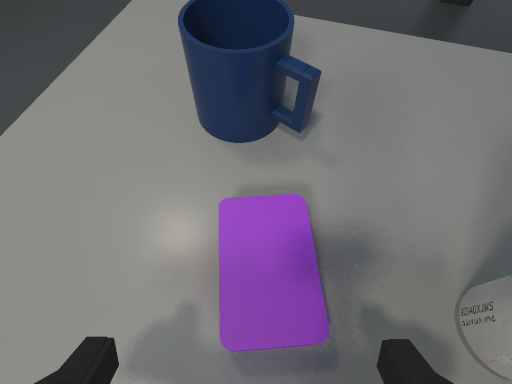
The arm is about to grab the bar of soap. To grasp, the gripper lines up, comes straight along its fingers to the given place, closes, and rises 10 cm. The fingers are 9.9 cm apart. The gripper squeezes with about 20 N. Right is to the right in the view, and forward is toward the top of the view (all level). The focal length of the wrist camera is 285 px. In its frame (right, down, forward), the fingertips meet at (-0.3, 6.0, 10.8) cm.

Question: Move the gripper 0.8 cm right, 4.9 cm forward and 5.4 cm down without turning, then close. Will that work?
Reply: Yes.

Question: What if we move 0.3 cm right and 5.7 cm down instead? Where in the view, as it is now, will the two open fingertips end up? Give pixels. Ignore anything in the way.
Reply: (165, 352) and (344, 354)

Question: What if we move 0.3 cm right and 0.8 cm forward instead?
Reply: (130, 326) and (381, 328)

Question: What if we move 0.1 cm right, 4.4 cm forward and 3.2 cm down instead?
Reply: (161, 260) and (340, 262)

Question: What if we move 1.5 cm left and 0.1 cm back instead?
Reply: (75, 354) and (340, 356)
